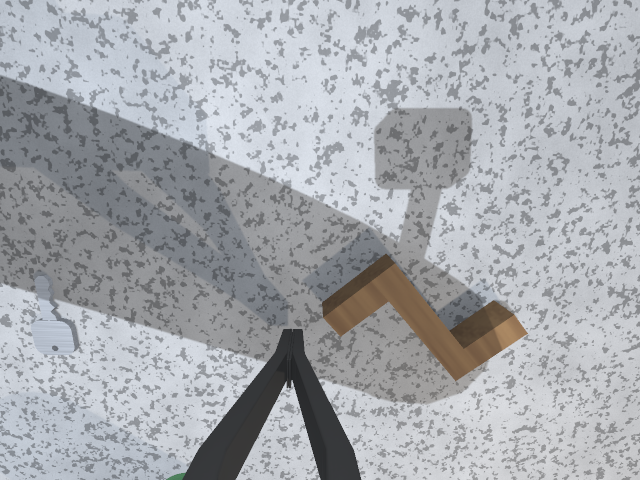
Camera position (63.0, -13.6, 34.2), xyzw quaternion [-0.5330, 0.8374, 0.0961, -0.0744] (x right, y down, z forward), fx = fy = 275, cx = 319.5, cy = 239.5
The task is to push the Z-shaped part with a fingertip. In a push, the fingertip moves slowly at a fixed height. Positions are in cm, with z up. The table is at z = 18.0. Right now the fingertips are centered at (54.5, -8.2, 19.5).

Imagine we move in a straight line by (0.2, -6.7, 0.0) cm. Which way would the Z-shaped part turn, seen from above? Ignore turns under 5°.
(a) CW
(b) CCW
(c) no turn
a
